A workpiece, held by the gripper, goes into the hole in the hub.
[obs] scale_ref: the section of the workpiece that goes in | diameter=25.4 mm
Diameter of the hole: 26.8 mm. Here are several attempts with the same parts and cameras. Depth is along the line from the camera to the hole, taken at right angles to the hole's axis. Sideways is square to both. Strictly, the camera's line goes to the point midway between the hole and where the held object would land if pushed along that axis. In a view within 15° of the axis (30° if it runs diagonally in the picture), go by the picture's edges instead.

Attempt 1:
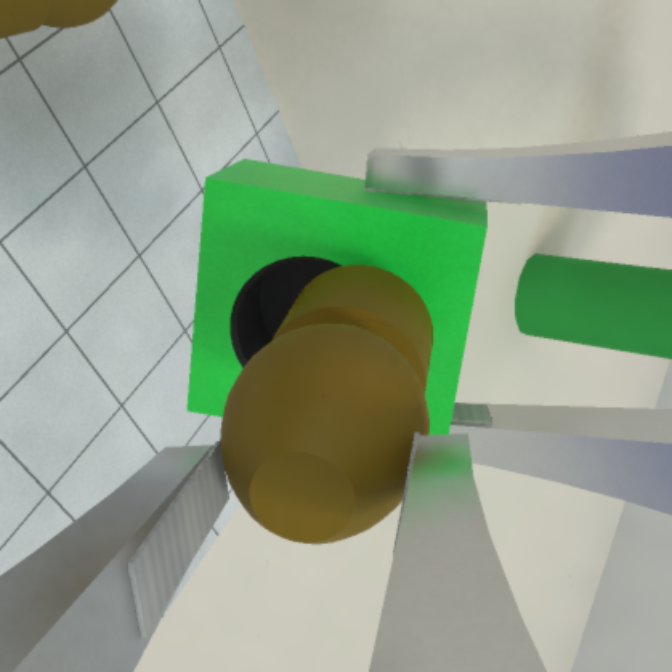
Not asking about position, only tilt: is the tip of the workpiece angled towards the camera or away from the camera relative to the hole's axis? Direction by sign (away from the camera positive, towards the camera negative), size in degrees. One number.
-4

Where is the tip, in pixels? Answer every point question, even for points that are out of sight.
[362, 330]

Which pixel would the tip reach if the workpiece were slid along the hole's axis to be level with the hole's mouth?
[364, 324]

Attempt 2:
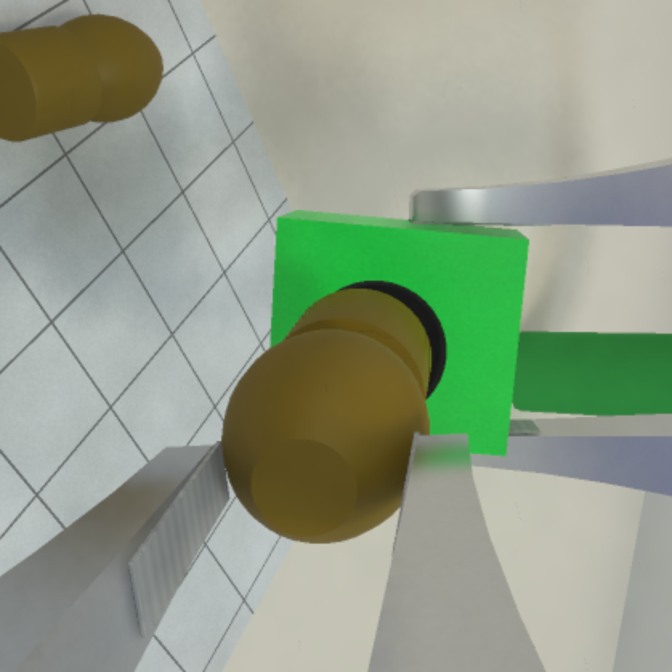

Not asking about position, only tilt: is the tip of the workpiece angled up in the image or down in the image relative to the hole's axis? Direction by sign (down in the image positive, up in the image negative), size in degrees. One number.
-5

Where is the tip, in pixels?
[361, 355]

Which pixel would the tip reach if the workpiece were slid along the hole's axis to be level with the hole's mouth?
[368, 335]

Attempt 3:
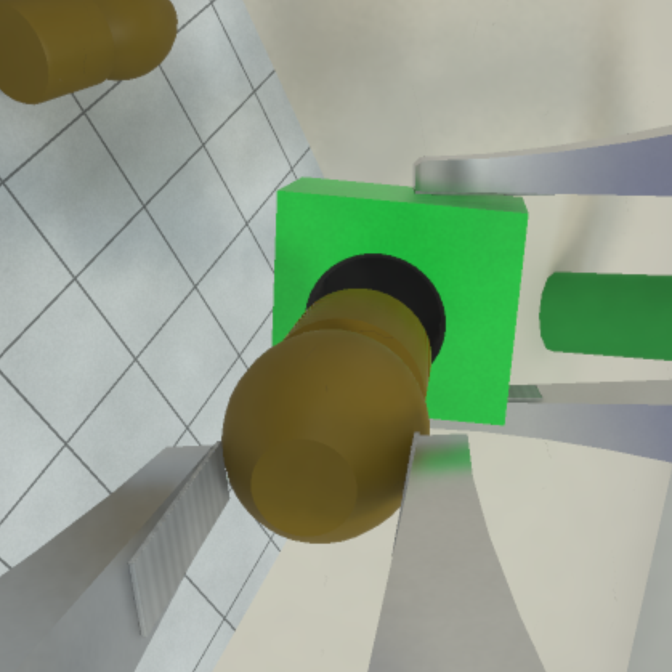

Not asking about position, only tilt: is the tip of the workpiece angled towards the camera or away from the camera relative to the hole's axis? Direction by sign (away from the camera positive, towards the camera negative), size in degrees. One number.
0

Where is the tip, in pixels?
[361, 355]

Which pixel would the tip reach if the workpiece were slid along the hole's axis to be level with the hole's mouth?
[375, 322]

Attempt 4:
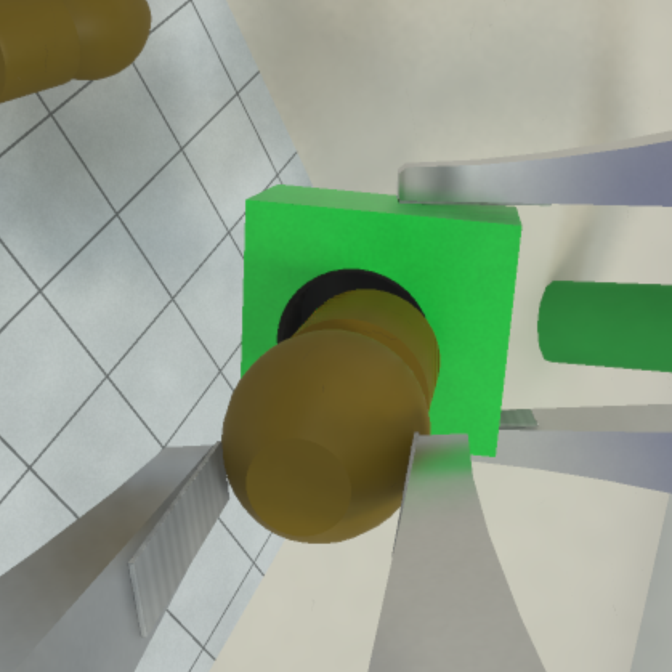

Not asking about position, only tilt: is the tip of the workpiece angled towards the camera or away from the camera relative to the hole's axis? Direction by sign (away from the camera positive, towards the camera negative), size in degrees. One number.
-1

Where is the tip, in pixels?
[370, 356]

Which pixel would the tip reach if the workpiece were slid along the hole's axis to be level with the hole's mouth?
[374, 347]

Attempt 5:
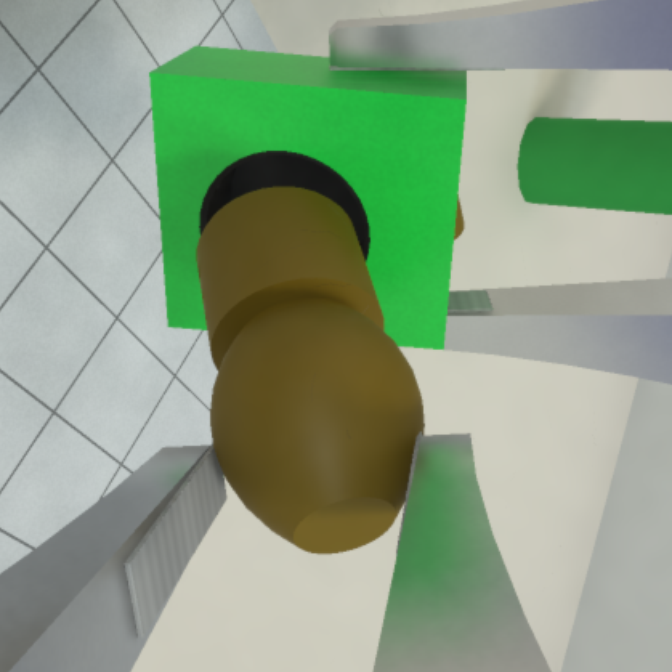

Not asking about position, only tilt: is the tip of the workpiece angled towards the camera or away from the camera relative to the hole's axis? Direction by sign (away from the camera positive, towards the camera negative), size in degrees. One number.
-10

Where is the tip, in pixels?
[276, 245]

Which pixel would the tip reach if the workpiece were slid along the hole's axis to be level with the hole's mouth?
[284, 231]

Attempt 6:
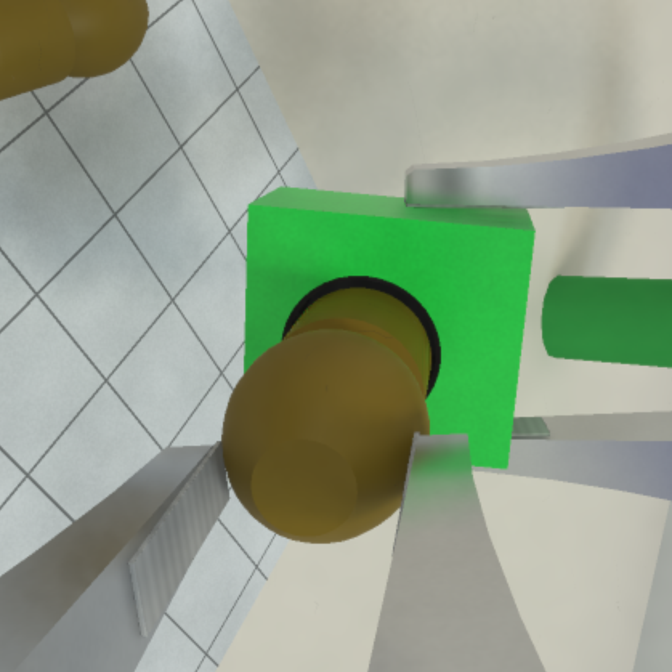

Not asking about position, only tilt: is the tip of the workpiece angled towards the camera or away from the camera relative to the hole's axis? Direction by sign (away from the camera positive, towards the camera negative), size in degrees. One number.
0

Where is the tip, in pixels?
[360, 355]

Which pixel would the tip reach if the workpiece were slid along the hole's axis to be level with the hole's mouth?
[360, 354]

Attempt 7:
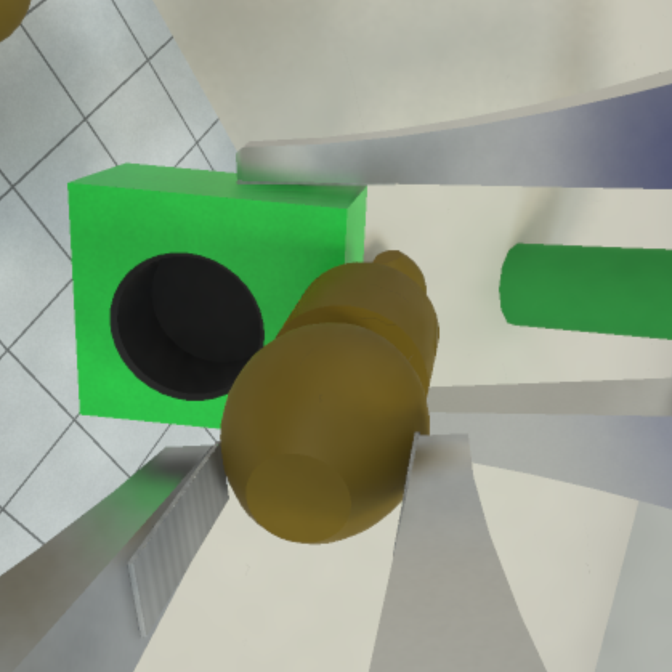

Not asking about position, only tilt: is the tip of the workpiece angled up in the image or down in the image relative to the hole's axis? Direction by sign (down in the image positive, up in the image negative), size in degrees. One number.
-5

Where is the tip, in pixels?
[368, 327]

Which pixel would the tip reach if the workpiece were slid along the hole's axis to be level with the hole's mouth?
[371, 320]

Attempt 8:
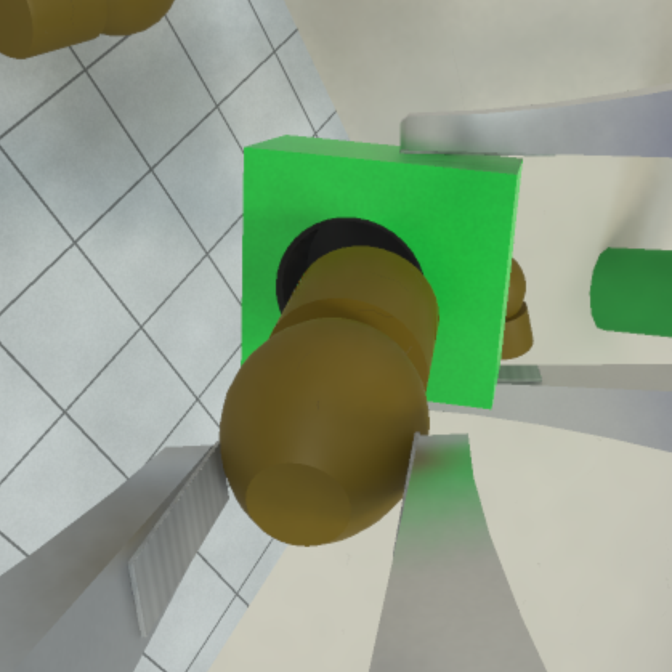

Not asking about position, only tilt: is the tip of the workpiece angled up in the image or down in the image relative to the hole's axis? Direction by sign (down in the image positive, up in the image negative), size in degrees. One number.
-11

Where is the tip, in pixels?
[367, 310]

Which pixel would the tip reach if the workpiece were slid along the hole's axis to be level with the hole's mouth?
[378, 295]
